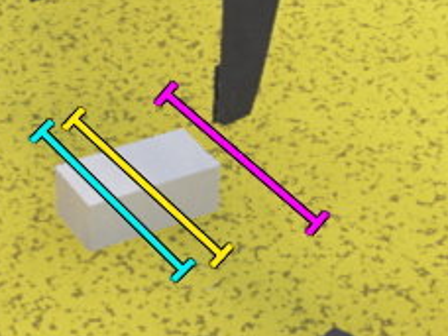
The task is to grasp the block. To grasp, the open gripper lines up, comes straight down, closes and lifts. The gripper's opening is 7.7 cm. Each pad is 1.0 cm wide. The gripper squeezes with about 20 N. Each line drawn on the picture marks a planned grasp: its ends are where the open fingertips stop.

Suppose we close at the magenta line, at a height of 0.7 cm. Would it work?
No
